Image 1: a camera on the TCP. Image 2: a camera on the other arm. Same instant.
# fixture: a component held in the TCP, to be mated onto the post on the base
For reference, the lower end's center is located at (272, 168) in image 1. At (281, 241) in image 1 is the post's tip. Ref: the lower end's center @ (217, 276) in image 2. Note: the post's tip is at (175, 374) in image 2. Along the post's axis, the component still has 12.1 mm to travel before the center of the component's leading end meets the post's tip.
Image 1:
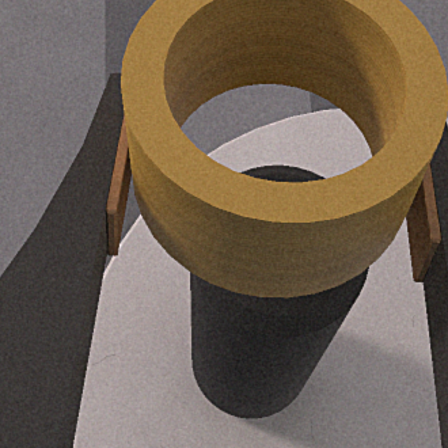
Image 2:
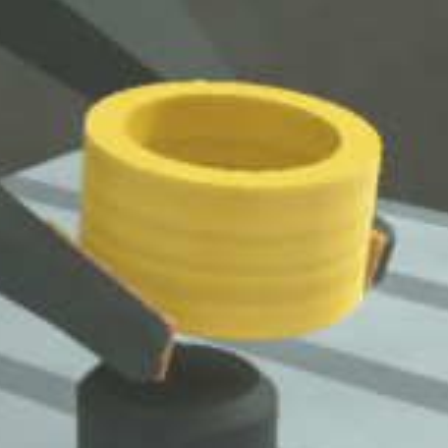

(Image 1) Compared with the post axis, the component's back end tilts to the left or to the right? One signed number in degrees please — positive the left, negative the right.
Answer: 1

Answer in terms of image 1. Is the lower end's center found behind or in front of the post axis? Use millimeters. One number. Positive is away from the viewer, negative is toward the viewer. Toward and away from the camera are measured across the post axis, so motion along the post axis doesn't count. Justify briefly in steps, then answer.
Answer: Image 1: lower end at (272, 168), post at (281, 241)
Image 2: lower end at (217, 276), post at (175, 374)
Let g be the gap along the axis, d the offset away from image 1's camera, and s the offset to the right in image 1
s ≈ -2.9 mm
In image 1 it looks 7.4 mm out along the axis: 0.35 g + 0.94 d + 0.04 s = 7.4
In image 2 it looks 10.6 mm out along the axis: 0.91 g - 0.34 d - 0.24 s = 10.6
Solving: g = 12.2 mm, d = 3.5 mm
=> 3.5

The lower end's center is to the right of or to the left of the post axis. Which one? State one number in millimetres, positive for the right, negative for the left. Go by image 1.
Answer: -2.9

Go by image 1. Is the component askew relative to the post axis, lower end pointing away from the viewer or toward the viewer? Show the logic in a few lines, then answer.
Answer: If it were straight, the component would be seen about 25° from end-on
It's seen about 31° from end-on
Its back end leans 31 - 25 = 6° away from the viewer, so its lower end points toward the viewer
=> Toward
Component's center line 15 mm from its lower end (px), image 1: (284, 86)
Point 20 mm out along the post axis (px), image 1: (300, 172)
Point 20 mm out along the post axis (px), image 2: (175, 202)
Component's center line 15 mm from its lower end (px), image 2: (229, 145)
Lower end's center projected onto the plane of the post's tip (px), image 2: (216, 380)
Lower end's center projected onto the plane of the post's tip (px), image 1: (264, 209)
